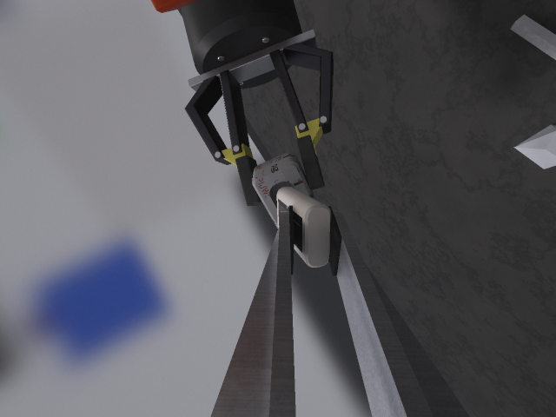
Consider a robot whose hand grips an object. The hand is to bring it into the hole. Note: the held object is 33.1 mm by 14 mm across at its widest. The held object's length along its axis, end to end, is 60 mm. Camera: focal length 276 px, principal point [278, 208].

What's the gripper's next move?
Tilt the object's back end 15 degrees left and 16 degrees away from the camera, pivoting on its tip. Roll it 26 degrees counterclockwise, as seen from its back end. Shift the object 0.2 cm right. Then slide it straight in.

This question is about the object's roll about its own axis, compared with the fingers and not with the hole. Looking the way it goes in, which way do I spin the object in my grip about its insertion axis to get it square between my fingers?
Clockwise
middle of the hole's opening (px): [288, 204]
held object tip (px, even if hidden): [286, 209]
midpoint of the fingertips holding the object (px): [308, 222]
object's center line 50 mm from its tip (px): [312, 231]
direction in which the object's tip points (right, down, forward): [-0.24, -0.23, 0.94]
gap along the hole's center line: 0.5 cm
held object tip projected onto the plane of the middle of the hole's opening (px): [286, 205]
